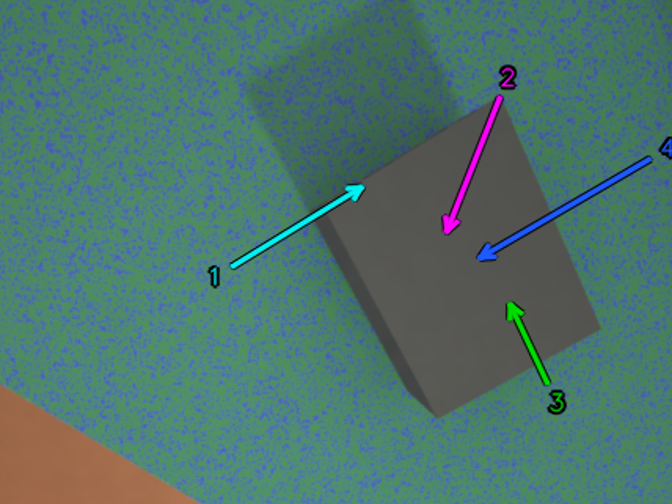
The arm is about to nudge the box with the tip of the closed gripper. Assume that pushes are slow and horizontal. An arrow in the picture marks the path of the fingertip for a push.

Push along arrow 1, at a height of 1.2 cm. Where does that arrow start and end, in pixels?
From (232, 266) to (361, 187)

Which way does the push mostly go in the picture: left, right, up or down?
right

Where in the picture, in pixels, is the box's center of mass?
(446, 266)

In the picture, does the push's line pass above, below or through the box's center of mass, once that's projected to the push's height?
Above it

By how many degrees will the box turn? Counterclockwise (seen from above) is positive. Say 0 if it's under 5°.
-22
